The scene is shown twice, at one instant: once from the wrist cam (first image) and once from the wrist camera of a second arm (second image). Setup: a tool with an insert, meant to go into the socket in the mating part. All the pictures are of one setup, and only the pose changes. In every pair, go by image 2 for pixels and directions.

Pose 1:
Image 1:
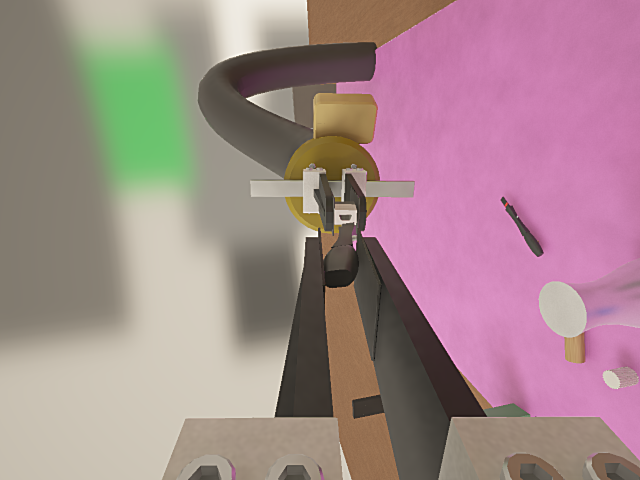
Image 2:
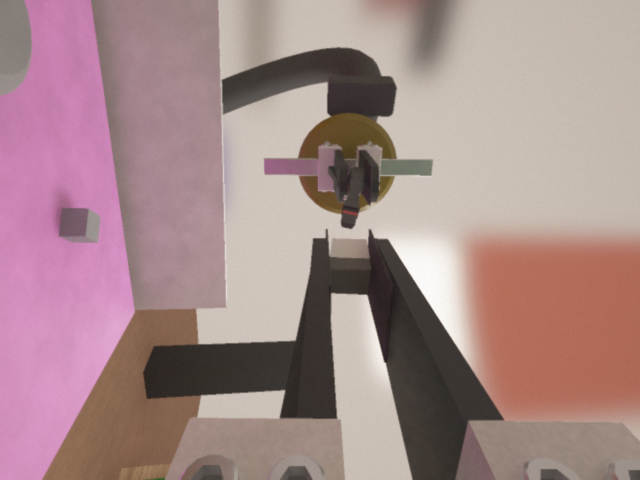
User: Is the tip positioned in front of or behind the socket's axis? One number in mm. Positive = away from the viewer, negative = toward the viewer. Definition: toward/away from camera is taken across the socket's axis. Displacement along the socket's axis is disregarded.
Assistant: -1.5
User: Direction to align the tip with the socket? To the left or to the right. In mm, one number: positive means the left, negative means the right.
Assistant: -0.7
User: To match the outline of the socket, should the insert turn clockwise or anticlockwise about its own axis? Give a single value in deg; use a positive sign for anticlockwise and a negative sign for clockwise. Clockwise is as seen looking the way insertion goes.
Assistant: -10
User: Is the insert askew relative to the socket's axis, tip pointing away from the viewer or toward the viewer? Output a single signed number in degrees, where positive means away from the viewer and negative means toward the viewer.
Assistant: 5
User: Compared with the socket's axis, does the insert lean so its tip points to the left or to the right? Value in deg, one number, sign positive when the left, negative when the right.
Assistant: 5

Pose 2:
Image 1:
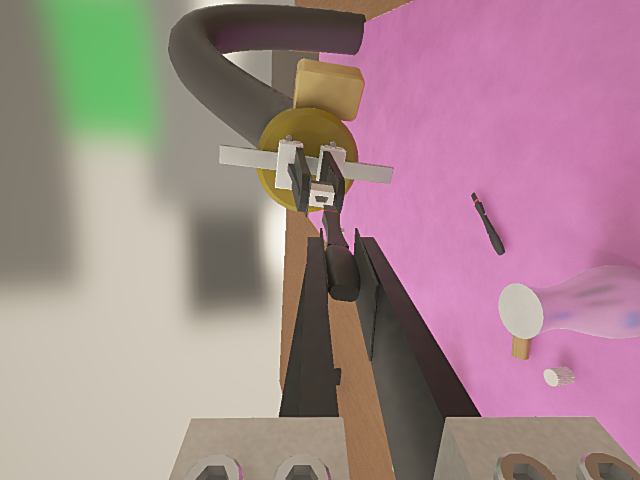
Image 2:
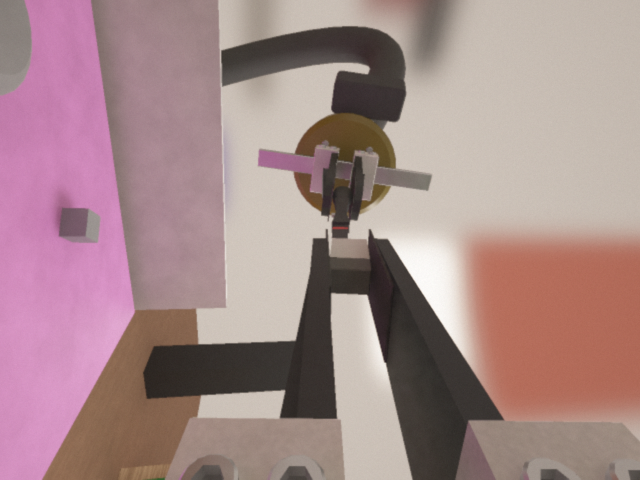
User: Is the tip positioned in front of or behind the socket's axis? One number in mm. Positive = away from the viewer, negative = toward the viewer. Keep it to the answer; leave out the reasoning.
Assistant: 0.8
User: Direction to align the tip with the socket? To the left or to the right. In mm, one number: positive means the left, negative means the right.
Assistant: -3.4
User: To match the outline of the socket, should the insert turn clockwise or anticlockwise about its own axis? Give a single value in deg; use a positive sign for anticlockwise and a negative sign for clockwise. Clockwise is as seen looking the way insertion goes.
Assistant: 1
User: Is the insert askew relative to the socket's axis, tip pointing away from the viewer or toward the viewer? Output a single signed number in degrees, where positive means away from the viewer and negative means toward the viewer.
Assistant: 0
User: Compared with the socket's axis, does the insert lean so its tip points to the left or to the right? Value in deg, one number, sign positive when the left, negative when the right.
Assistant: 0

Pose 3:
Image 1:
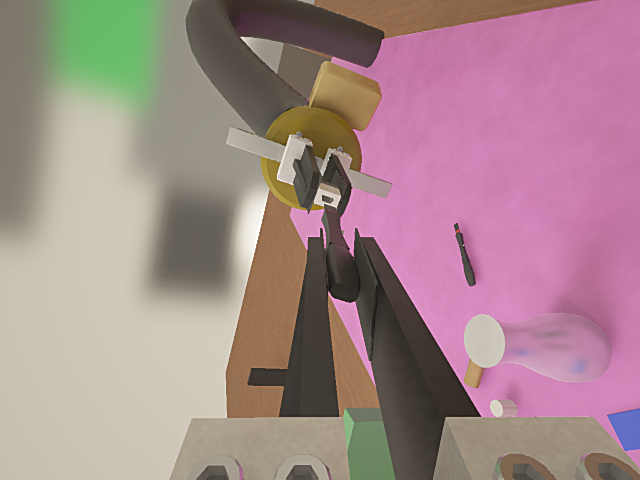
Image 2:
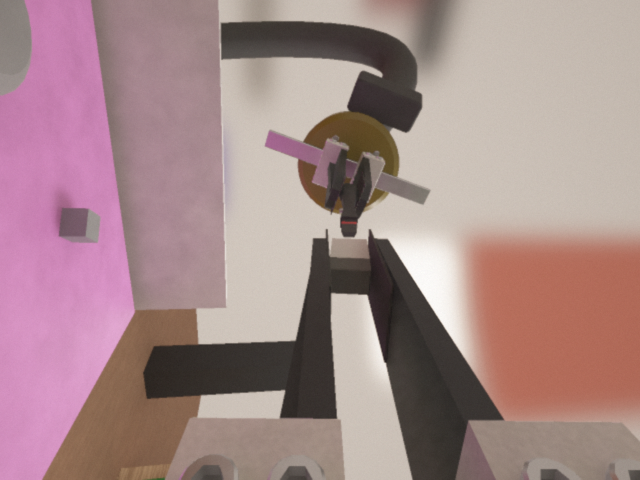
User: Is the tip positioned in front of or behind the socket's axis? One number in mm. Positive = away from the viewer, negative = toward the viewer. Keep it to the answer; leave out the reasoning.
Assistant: 0.0
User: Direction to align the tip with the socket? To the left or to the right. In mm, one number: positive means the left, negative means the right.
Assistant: 0.0
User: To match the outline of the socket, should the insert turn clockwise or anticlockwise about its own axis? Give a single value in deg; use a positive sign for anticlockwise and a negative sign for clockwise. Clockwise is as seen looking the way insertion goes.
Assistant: 0
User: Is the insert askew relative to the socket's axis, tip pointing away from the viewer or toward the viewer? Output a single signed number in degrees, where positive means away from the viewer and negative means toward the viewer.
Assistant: 0
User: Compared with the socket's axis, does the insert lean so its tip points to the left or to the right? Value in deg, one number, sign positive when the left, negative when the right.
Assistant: 0

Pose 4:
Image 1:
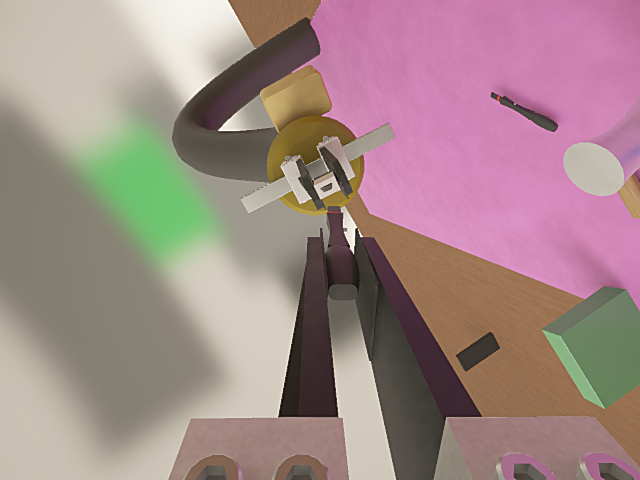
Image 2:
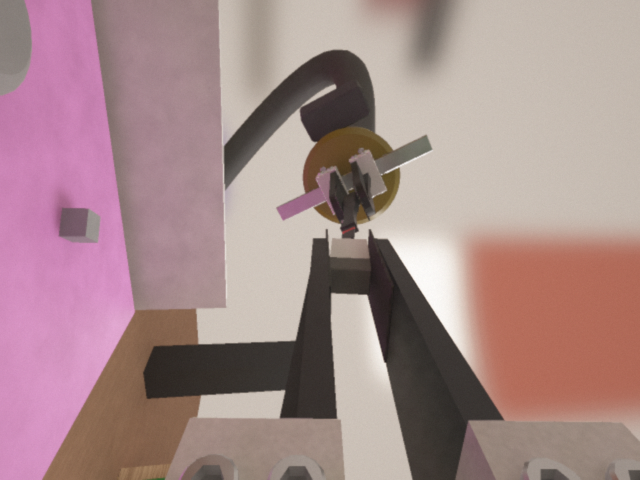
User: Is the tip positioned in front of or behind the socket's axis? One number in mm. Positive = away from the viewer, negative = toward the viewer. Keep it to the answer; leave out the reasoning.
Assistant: 6.1
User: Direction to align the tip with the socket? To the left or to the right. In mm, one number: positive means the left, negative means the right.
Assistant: -0.1
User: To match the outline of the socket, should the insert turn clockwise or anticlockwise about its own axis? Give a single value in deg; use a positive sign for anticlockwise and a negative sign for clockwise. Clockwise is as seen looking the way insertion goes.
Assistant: 27
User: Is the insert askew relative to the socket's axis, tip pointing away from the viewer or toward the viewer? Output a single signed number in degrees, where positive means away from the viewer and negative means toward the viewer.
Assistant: -1
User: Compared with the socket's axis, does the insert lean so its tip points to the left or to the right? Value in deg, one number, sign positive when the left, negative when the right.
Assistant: 1

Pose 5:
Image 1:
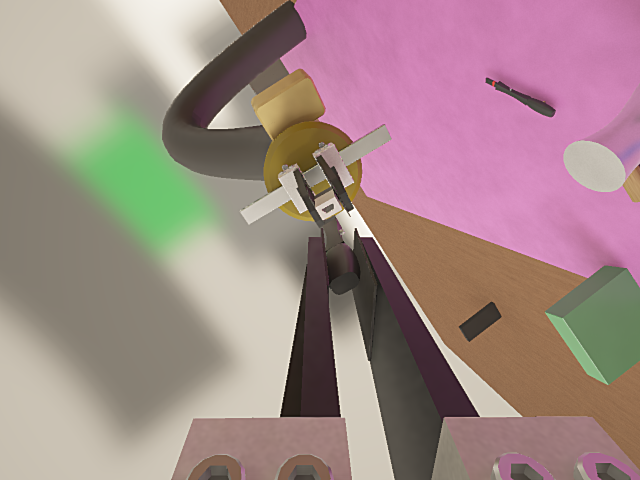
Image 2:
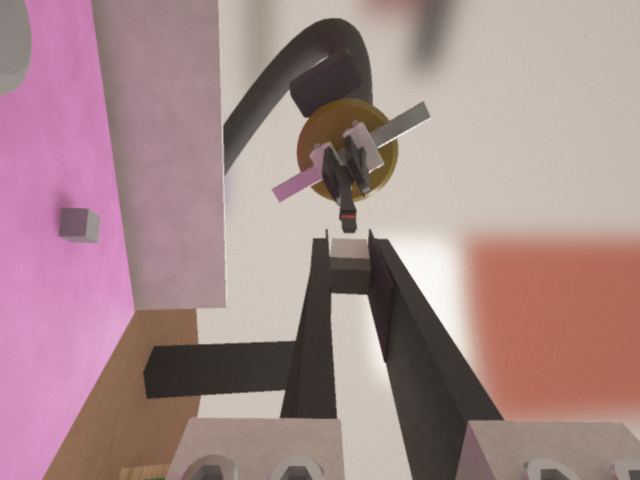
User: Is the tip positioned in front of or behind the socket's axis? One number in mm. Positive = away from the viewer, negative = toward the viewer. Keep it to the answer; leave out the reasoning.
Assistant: -0.3
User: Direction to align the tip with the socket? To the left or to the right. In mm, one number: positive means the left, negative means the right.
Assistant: 0.2
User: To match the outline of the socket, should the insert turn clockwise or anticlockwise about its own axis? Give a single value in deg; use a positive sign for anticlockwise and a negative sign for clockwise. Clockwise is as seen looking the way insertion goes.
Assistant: 0
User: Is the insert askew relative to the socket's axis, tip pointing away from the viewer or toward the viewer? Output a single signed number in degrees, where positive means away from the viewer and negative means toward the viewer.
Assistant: 7
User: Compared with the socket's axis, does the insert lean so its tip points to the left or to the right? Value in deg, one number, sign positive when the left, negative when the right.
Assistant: -2

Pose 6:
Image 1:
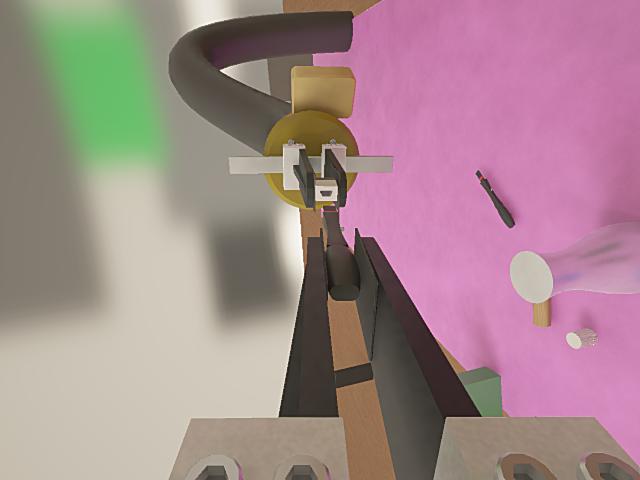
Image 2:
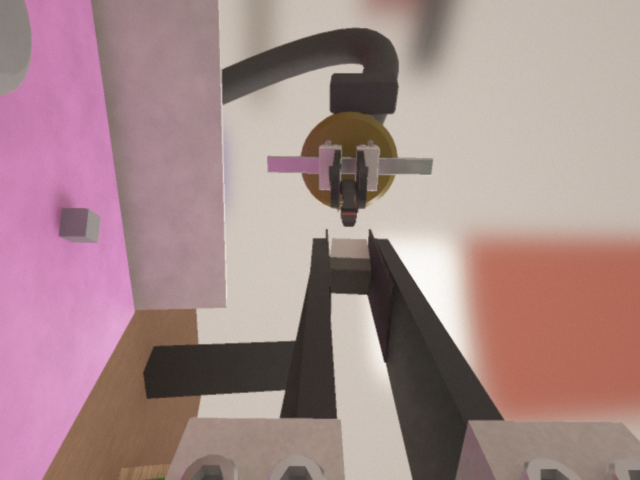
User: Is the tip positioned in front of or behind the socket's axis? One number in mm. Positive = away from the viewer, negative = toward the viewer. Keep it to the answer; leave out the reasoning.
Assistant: 0.0
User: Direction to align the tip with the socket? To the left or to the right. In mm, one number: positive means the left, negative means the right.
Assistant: 0.0
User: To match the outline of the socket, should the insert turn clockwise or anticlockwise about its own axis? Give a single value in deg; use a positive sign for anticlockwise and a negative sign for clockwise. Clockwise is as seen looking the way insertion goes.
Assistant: 0
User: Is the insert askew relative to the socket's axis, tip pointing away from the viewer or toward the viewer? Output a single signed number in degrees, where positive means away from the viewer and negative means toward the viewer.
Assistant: 0
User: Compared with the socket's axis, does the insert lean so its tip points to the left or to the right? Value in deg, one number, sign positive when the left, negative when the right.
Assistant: 0
